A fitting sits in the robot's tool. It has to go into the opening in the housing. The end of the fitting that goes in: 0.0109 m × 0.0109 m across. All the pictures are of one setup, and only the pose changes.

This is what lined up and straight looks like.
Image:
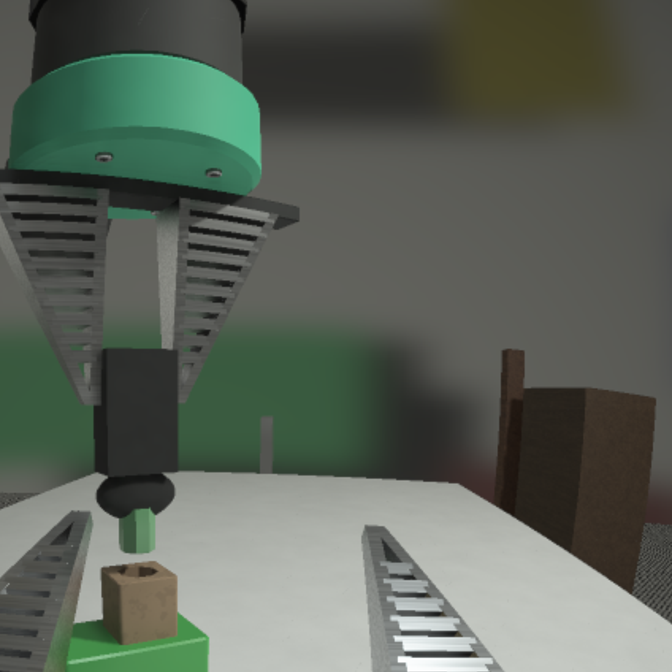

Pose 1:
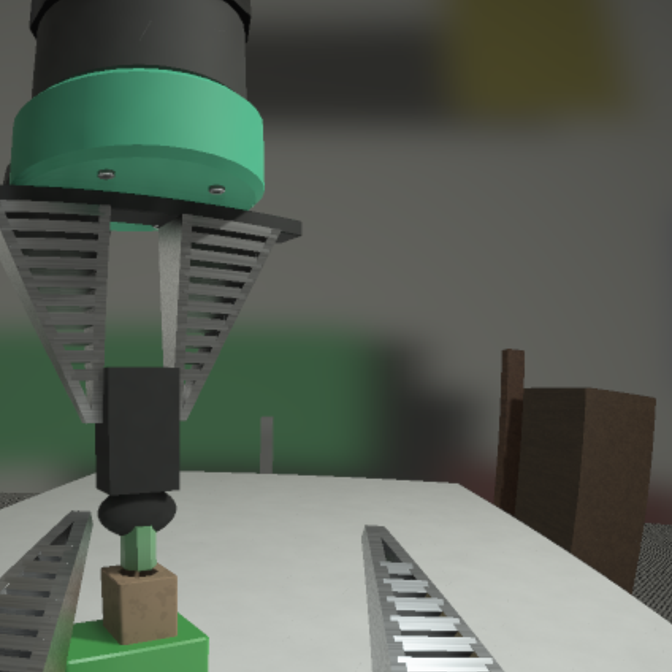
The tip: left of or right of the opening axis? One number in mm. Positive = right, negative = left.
+0.3
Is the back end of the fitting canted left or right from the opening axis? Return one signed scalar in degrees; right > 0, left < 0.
0
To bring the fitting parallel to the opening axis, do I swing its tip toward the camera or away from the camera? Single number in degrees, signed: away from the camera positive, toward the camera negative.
0
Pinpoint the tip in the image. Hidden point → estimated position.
(138, 566)
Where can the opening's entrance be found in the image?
(137, 571)

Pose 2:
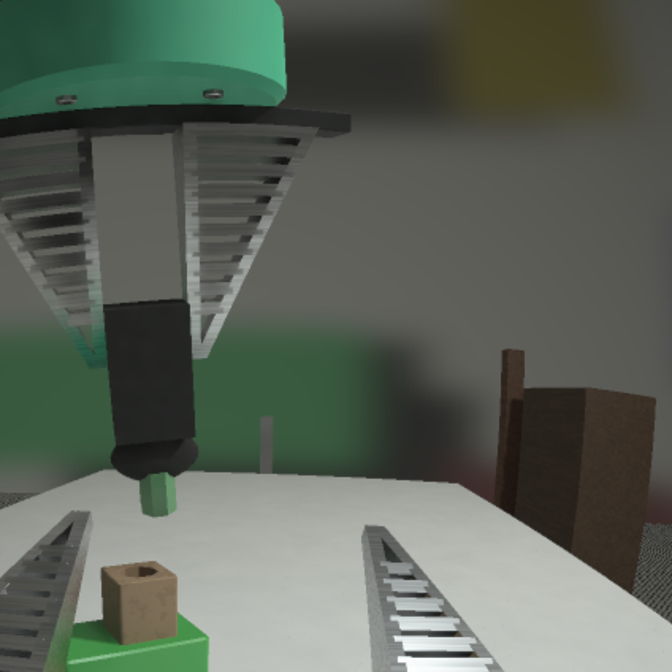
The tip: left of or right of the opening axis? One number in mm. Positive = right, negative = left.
+7.1
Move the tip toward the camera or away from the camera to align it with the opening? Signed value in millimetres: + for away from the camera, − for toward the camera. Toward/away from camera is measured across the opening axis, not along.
+3.5
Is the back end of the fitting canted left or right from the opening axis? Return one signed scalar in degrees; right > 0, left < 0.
-4
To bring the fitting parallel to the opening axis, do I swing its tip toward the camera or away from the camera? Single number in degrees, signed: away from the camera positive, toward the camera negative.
-16
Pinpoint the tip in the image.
(158, 509)
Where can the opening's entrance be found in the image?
(137, 571)

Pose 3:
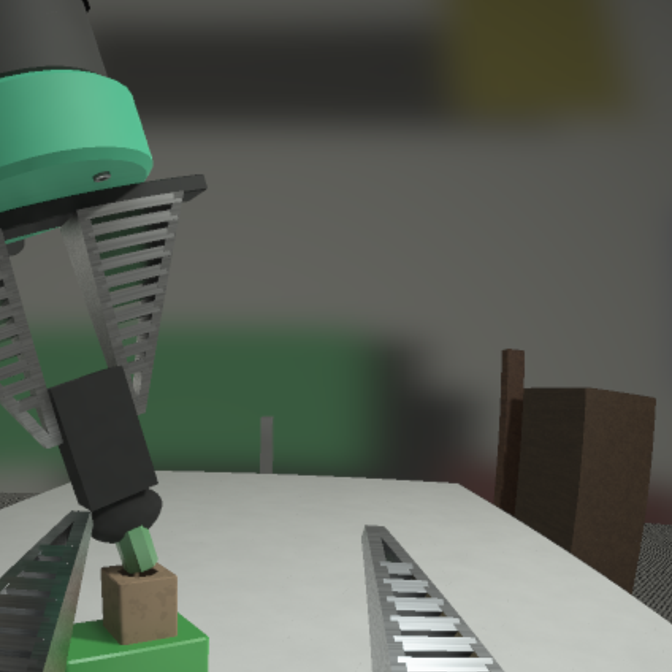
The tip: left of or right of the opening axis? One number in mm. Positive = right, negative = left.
+1.3
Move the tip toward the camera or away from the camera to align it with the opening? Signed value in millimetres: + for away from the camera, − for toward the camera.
-0.8
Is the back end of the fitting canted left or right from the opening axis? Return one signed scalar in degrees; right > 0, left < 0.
-16
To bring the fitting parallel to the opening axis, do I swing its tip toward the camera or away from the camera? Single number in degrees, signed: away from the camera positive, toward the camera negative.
-6
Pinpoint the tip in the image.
(141, 565)
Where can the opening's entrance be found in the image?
(137, 571)

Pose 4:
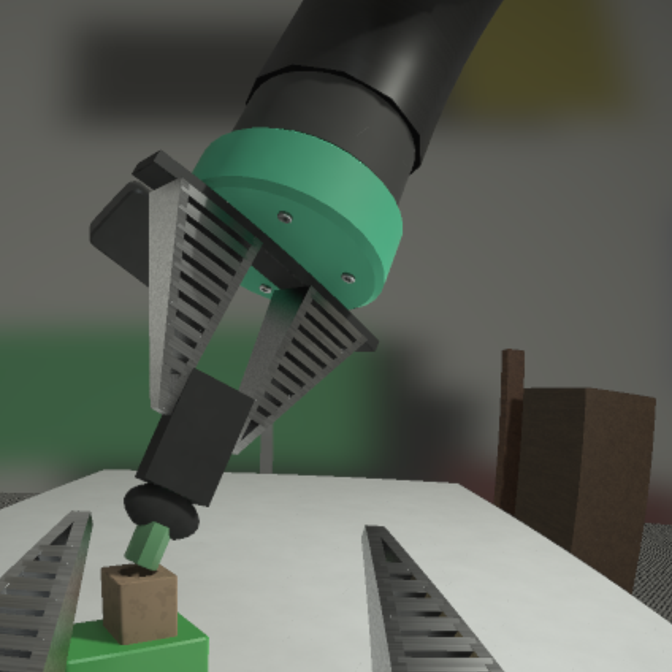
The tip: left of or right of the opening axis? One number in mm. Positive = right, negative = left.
+0.6
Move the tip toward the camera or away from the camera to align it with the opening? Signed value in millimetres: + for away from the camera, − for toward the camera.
+2.4
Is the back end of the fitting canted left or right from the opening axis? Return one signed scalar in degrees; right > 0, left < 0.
+24
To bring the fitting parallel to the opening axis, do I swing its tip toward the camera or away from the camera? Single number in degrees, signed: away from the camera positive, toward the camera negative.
+12
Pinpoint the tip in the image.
(139, 564)
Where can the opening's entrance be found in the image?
(137, 571)

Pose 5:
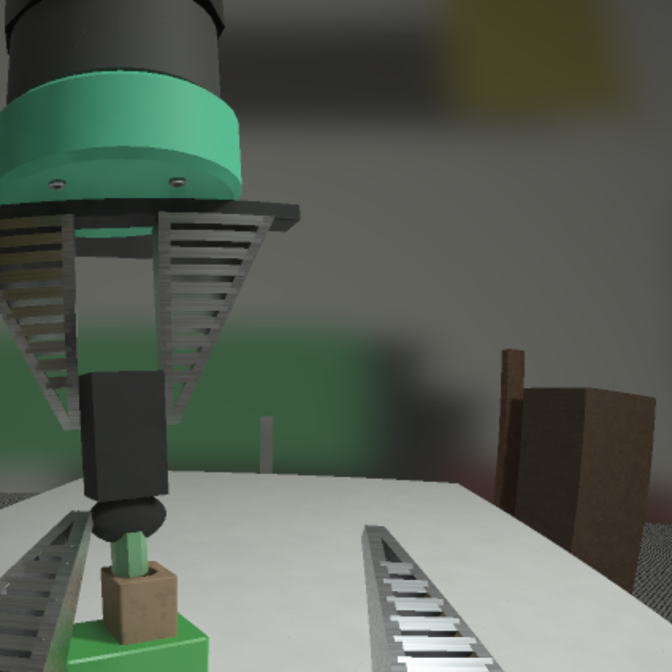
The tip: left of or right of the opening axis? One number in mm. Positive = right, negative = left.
-2.5
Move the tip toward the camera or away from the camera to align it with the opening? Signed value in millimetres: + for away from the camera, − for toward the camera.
+2.8
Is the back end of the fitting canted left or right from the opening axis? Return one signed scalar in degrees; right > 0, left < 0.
-2
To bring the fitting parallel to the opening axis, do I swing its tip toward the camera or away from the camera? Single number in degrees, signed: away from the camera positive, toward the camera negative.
+1
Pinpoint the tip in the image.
(130, 573)
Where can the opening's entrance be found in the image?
(137, 571)

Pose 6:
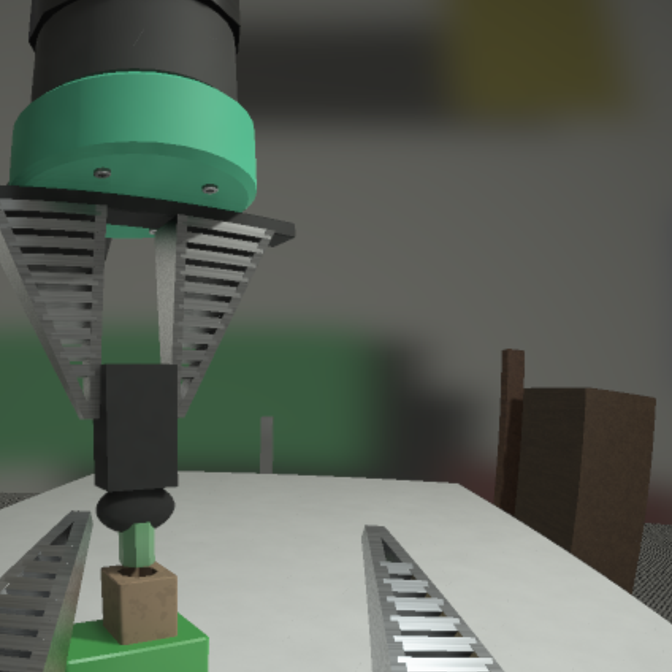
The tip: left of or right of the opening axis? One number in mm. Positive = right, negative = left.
-0.2
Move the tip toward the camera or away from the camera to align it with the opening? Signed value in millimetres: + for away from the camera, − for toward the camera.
-0.4
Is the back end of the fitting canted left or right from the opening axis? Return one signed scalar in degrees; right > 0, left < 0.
0
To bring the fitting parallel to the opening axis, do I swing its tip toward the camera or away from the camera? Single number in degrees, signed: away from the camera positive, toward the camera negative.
0
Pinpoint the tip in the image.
(137, 563)
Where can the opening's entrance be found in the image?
(137, 571)
